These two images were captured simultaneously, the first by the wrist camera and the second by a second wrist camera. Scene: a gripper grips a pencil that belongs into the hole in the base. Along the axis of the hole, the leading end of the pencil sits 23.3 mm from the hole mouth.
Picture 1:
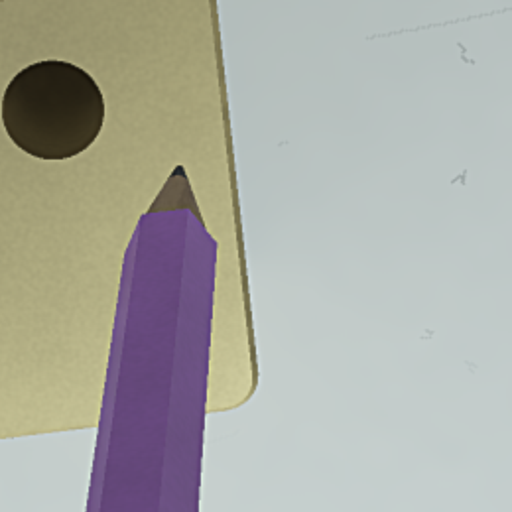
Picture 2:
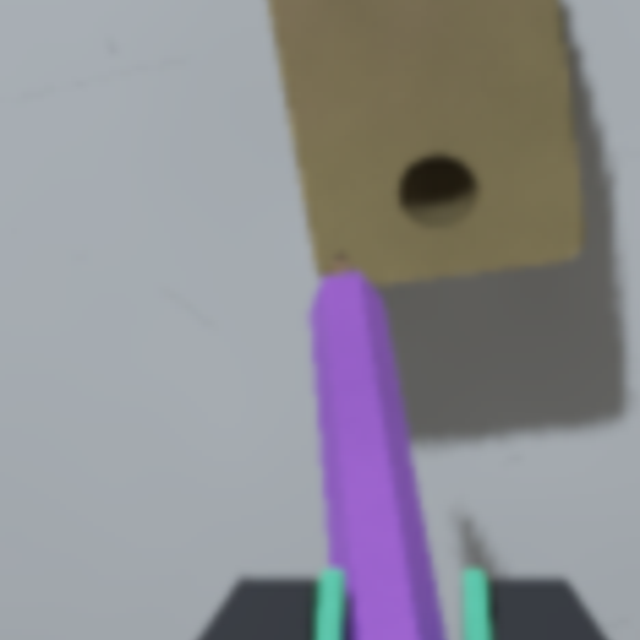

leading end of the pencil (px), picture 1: (179, 169)
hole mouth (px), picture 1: (53, 110)
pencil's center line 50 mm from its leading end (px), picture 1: (154, 392)
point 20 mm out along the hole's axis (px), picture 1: (49, 166)
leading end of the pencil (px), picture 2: (339, 256)
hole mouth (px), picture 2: (438, 191)
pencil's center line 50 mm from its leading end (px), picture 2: (357, 394)
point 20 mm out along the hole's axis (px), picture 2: (440, 242)
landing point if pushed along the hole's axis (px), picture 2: (344, 196)
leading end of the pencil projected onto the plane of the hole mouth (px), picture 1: (173, 104)

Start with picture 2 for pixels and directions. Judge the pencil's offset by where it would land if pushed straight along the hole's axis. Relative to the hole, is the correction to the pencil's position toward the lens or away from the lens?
Toward the lens

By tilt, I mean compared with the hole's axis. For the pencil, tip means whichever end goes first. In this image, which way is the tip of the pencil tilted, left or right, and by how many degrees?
Left, 4 degrees

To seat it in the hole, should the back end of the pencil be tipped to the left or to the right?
left

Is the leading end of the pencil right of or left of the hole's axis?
left

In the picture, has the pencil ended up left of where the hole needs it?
Yes

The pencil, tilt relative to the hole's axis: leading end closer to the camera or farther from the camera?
farther

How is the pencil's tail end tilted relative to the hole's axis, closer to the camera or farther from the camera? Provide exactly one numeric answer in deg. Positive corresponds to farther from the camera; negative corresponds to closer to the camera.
-5
